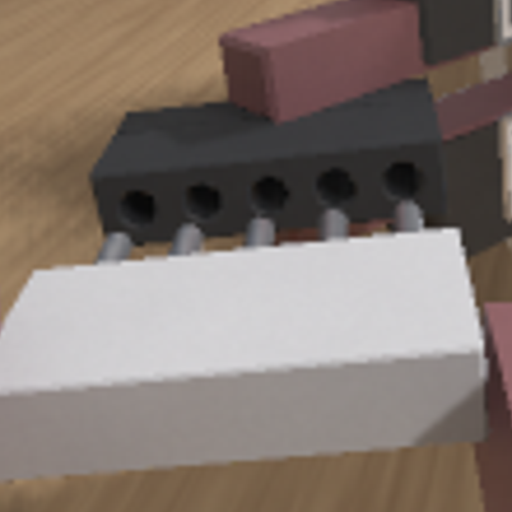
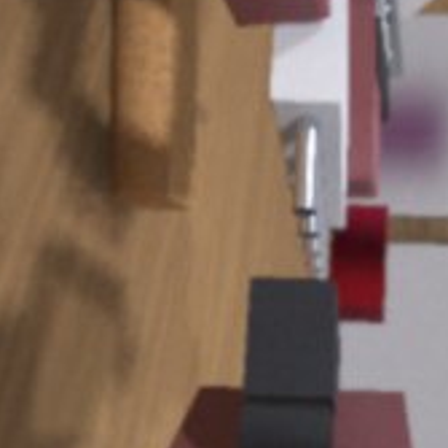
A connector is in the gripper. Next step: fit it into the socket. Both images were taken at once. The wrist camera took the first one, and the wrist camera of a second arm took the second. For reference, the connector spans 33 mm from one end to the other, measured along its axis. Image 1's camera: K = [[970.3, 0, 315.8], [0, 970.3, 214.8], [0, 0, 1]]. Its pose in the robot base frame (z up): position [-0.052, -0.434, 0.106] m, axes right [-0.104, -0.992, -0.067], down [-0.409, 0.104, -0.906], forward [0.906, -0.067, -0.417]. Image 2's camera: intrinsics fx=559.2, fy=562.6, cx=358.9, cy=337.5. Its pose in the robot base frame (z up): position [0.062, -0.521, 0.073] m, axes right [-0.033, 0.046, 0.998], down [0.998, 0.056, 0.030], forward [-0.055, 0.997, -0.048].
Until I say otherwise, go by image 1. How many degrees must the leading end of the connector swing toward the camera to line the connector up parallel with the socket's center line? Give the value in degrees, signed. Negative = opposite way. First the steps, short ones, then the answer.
If it were straight, the connector would be seen about 27° from end-on
It's seen about 27° from end-on
Its rear end leans 27 - 27 = 0°
Final answer: 0
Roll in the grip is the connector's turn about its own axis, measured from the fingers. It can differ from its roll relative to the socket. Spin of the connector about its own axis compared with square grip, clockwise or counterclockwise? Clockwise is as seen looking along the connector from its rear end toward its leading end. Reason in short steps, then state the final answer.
Across its leading end, its midline runs from (105, 246) to (420, 213)
Square in the fingers, that would run from (101, 222) to (420, 238)
So it's rolled about 10° counterclockwise
Final answer: counterclockwise
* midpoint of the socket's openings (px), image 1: (268, 196)
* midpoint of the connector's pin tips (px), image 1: (260, 230)
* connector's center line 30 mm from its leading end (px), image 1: (230, 394)
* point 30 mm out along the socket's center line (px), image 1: (244, 332)
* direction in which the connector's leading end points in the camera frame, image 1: [0.03, -0.43, 0.90]
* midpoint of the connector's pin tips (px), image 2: (312, 254)
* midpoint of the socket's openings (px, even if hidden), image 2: (306, 317)
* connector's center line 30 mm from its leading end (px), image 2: (319, 81)
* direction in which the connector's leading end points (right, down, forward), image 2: [-0.02, 0.98, -0.19]
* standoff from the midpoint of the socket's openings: 10.1 mm
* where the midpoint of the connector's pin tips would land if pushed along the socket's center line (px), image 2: (309, 317)
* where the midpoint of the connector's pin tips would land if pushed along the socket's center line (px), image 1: (267, 192)
